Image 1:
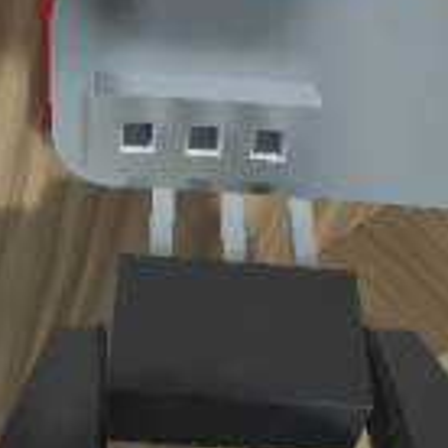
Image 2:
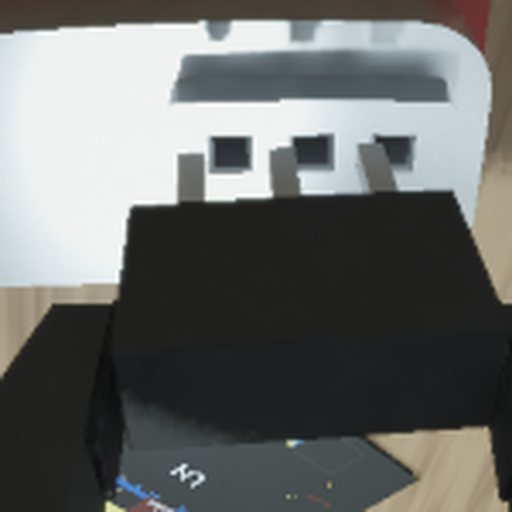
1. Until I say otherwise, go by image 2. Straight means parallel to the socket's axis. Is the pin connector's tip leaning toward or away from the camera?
It's leaning away from the camera.
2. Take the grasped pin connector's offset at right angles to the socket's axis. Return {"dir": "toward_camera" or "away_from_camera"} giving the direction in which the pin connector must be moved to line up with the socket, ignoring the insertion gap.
{"dir": "away_from_camera"}
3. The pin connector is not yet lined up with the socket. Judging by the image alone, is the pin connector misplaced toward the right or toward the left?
Toward the left
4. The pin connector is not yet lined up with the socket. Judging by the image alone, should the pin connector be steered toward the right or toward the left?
Toward the right
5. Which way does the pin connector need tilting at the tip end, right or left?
Right
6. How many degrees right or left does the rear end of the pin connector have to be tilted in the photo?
3° left.
